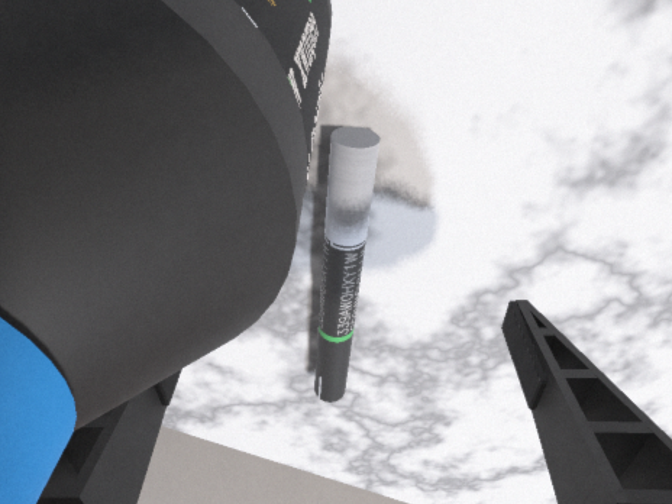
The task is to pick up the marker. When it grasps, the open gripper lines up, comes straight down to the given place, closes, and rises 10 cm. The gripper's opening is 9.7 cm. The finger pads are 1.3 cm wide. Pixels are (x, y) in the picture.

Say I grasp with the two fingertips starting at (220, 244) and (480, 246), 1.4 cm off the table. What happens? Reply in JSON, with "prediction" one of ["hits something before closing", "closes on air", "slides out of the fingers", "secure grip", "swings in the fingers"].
{"prediction": "slides out of the fingers"}
